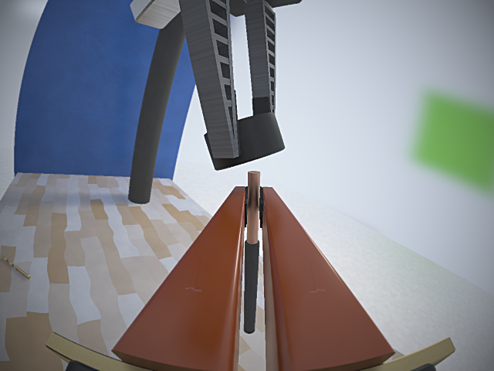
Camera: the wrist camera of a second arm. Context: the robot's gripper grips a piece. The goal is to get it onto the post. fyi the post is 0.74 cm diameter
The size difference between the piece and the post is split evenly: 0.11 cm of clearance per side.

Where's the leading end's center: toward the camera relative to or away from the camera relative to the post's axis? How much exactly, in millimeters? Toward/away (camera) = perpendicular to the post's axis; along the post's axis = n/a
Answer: Hard to tell from this view: somewhere between 12.0 mm toward and 0.0 mm. I'd look again from closer, or from another side.
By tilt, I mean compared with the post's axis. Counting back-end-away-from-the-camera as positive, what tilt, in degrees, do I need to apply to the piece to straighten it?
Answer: -6 degrees
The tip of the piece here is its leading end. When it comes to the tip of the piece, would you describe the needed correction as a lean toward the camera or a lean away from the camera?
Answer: Away
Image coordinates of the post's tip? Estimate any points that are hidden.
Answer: [254, 172]
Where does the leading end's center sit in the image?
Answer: [250, 159]
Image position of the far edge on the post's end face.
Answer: [254, 170]
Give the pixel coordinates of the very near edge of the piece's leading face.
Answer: [248, 162]
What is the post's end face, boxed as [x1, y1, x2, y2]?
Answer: [247, 170, 260, 173]
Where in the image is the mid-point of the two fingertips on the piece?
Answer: [249, 149]
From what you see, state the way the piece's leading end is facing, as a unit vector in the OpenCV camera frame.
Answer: [0.30, 0.94, 0.16]
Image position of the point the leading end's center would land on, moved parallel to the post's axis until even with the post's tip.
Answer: [250, 173]
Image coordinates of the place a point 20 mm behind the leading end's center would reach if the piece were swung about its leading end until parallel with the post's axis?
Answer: [250, 123]
